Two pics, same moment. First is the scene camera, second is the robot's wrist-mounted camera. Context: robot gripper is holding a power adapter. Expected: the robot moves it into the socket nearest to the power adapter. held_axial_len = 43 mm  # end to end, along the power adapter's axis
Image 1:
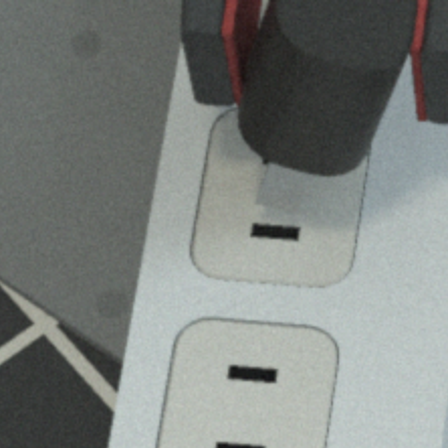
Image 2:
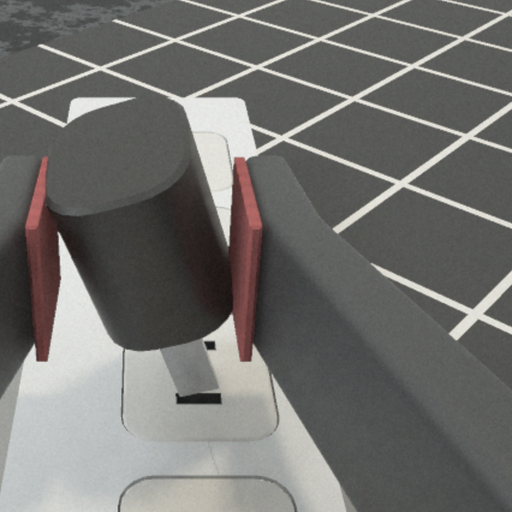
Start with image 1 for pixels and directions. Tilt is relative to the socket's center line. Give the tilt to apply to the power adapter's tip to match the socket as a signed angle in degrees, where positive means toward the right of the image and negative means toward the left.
+18°

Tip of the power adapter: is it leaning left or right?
Left.

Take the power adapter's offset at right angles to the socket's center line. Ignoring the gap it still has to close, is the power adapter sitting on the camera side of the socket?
No

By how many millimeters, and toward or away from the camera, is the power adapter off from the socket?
1.5 mm away from the camera.
